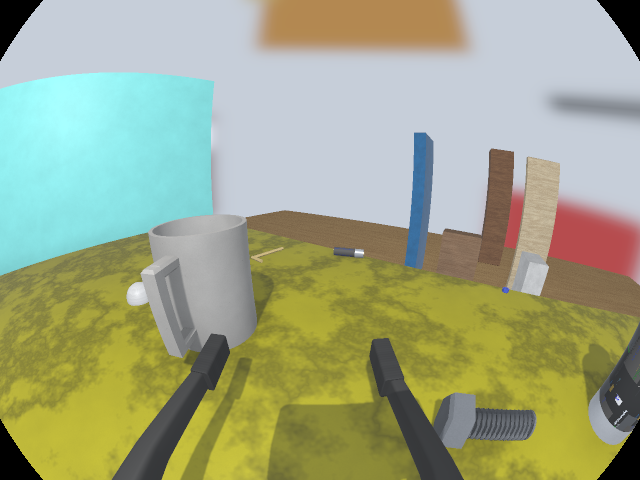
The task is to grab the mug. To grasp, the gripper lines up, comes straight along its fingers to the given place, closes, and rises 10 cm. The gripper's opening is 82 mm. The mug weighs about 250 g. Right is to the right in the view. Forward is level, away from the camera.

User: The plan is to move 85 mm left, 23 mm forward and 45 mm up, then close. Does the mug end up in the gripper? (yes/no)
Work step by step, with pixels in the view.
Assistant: Open fingertips: [129, 253] and [225, 257]
Their height above the table: 87 mm
Way in: clear.
The fingers overlap it by 23 mm from their tips.
Width at the pads: 12 mm
Once gripped, the pads press on it head-on.
Weight: about 250 g
Center of mass: [203, 288]
The pads can hold that.
Answer: yes

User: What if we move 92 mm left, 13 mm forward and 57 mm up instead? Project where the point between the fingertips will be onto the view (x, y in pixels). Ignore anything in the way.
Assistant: [150, 242]

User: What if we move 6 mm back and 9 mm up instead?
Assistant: [296, 345]
